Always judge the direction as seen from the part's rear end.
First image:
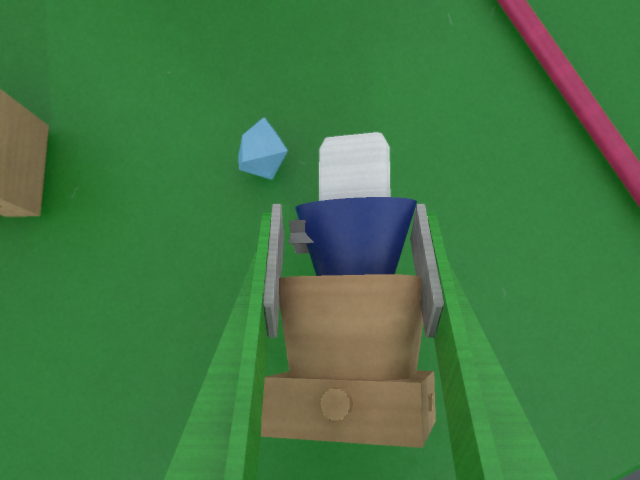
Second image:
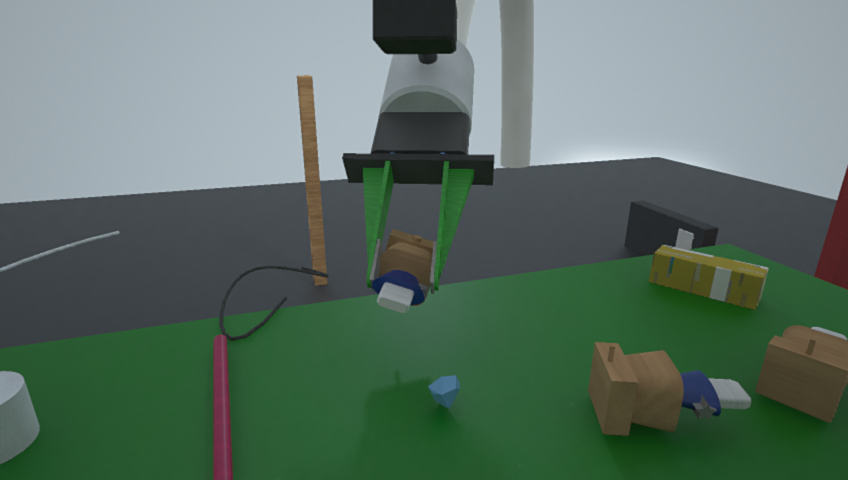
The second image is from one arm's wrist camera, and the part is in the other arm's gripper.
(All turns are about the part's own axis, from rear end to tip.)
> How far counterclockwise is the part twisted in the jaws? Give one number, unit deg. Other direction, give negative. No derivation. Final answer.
17
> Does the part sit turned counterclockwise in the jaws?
Yes
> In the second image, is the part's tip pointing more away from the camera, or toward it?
Toward
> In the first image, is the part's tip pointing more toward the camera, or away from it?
Away
